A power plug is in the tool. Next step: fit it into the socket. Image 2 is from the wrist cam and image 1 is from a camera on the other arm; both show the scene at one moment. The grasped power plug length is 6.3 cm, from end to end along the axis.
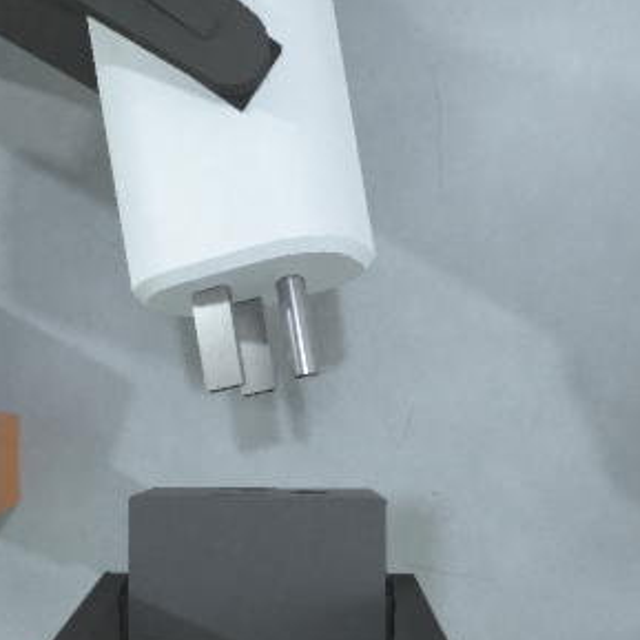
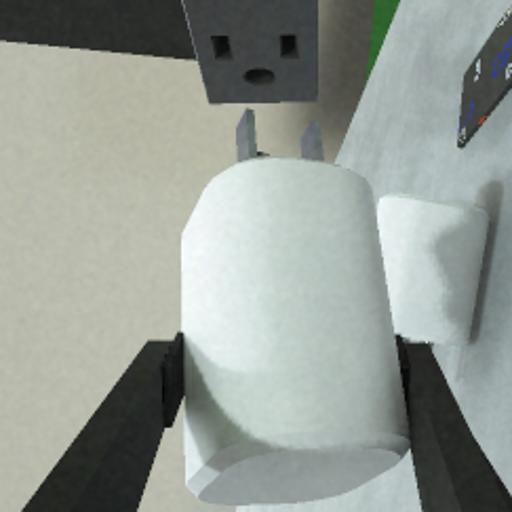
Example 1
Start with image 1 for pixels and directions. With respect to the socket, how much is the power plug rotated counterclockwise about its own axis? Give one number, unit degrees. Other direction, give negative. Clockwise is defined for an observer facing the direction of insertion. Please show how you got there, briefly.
Across its tip, its midline runs from (228, 395) to (320, 375)
Matched to the socket, that would run from (222, 394) to (323, 377)
So it's rolled about 23° clockwise
=> -23
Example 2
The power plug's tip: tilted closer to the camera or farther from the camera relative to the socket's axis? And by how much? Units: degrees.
Closer, 4°
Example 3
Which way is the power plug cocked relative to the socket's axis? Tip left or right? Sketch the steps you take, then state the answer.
Tip at (273, 385)
30 mm back along its center line: (242, 202)
If it were straight, that would be at (274, 196)
The difference has a component of 32.1 px left
At about 6.26 px/mm, that's 32.1 / 6.26 = 5.1 mm
Its tail end leans asin(5.1 / 30) = 10° that way, so its tip points right
=> Right
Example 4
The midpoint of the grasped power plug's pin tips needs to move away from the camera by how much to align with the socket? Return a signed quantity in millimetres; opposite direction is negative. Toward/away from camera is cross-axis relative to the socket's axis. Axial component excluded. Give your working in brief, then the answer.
Image 1: tip at (273, 385), socket at (272, 492)
Image 2: tip at (268, 139), socket at (257, 61)
Let g be the gap along the axis, d the offset away from image 1's camera, and s the offset to the right in image 1
s ≈ 0.0 mm
In image 1 it looks 17.1 mm out along the axis: 1.0 g + 0.06 d = 17.1
In image 2 it looks 2.0 mm across the axis (right is positive): 1.0 d + 0.09 s = 2.0
Solving: g = 17.0 mm, d = 2.0 mm
=> -2.0
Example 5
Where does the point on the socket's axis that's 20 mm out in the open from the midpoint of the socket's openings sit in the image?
(273, 365)
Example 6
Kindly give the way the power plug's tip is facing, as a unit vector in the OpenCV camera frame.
[0.16, 0.99, -0.01]
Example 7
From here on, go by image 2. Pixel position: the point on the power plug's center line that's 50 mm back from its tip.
(289, 394)
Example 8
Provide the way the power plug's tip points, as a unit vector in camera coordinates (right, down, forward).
[-0.11, -0.87, 0.48]
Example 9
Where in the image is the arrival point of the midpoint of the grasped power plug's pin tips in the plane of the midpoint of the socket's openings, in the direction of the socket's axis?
(267, 61)
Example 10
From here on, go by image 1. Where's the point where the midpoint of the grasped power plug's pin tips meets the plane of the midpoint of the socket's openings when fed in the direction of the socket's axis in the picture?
(272, 491)
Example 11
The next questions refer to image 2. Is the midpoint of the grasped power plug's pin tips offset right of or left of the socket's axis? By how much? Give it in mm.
Right, 2.0 mm
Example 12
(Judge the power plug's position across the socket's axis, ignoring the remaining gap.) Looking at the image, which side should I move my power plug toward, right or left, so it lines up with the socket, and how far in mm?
Left, 2.0 mm
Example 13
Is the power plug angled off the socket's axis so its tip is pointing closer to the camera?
No
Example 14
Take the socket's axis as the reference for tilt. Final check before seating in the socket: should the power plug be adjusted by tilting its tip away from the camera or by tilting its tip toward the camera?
It should be adjusted by tilting its tip 10° toward the camera.
